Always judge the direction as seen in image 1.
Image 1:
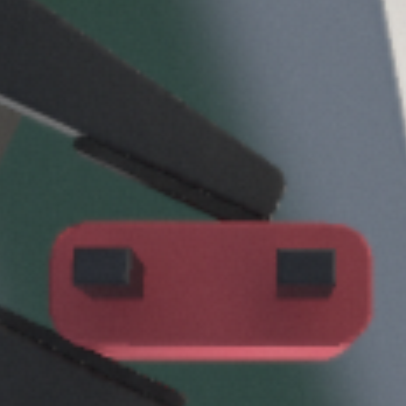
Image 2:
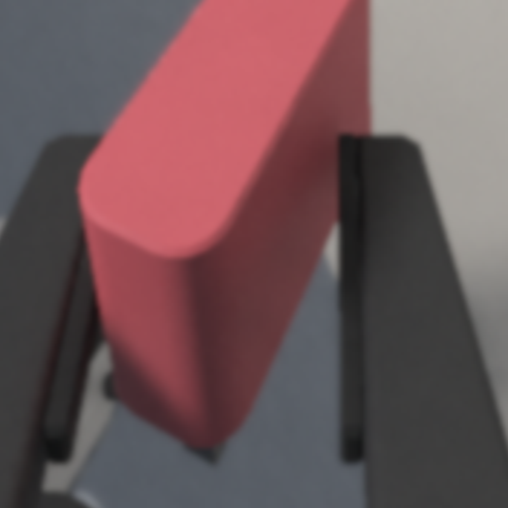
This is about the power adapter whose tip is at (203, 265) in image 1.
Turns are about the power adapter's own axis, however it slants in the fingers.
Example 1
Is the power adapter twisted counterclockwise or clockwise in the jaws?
counterclockwise

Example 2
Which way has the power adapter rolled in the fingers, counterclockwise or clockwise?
counterclockwise

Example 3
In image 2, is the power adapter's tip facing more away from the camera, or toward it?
away
